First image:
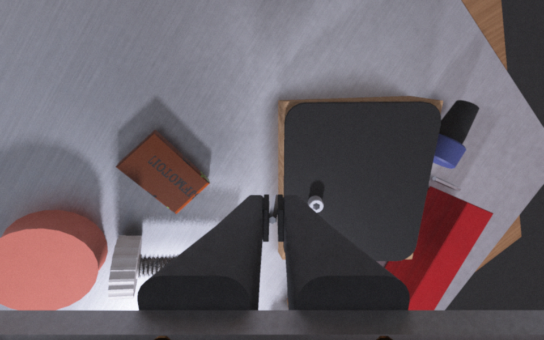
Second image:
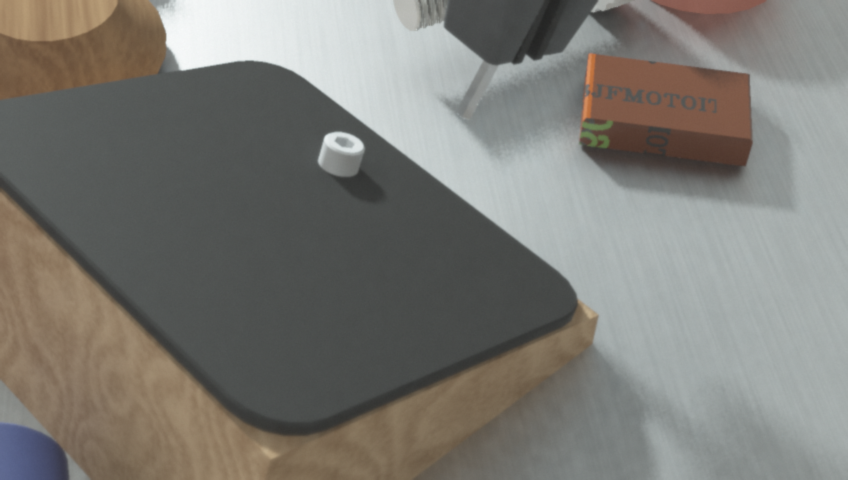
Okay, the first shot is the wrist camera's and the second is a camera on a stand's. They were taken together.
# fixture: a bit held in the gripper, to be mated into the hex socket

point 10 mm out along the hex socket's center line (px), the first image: [319, 215]
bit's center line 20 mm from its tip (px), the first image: [273, 211]
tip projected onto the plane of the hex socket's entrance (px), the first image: [275, 191]
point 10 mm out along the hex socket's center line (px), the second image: [358, 96]
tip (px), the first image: [276, 197]
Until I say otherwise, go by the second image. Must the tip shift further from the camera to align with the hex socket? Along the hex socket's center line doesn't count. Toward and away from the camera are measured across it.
no
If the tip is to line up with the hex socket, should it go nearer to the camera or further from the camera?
nearer
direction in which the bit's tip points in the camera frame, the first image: [0.06, -0.21, 0.98]
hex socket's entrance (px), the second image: [345, 142]
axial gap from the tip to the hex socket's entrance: 7.2 mm
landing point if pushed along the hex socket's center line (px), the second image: [452, 146]
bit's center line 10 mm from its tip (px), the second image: [485, 73]
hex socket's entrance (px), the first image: [316, 206]
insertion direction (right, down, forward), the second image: [-0.28, 0.81, 0.52]
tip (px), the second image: [463, 114]
